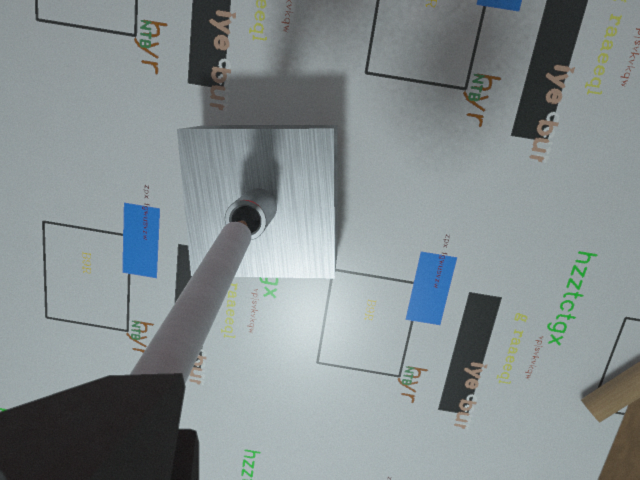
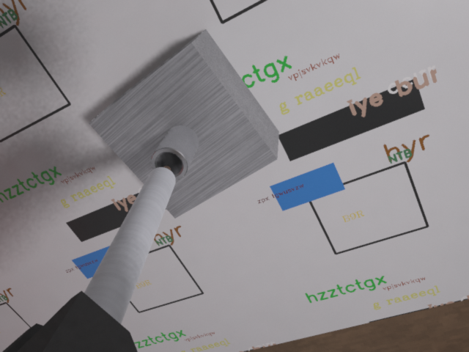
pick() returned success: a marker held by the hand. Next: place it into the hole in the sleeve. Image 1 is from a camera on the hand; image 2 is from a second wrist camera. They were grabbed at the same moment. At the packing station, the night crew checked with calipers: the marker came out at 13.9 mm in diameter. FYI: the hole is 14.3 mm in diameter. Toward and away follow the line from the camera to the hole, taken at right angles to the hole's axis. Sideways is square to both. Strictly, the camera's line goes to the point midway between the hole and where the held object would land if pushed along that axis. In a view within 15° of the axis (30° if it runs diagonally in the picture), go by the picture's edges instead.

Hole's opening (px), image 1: (245, 220)
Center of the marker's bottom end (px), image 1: (244, 221)
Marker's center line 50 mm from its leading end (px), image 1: (218, 269)
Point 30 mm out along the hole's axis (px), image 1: (228, 238)
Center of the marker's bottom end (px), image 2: (168, 166)
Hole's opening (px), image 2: (169, 164)
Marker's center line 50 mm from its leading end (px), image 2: (147, 210)
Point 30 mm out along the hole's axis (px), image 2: (153, 193)
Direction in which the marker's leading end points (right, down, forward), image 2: [0.03, -0.40, 0.91]
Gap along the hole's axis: 0.002 m
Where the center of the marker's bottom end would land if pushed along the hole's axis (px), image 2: (169, 165)
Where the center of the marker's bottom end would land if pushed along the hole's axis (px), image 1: (245, 220)

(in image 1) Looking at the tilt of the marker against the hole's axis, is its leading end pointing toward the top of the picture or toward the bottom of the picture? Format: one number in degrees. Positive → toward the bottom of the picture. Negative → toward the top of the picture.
-7

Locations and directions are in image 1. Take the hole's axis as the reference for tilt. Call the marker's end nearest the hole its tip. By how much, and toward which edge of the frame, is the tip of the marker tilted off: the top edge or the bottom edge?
7° toward the top edge

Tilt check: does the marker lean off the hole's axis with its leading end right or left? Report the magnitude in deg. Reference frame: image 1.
Left, 1°

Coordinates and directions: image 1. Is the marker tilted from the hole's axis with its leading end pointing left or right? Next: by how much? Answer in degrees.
Left, 1°

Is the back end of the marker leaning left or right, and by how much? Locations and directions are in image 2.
Right, 2°
